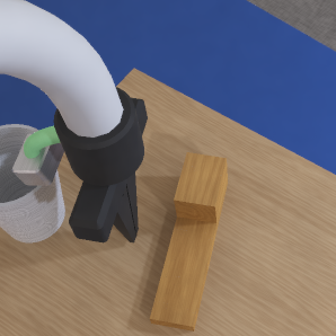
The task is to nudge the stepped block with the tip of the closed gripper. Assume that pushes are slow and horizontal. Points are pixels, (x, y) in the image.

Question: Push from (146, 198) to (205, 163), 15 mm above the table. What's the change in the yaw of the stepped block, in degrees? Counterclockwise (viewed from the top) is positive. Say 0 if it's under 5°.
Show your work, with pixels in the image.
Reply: In the image, it goes mostly right.
The center of mass is at (196, 217).
The push's line passes above the center of mass.
Pushing right, above the center of mass, turns it clockwise.
Answer: -13
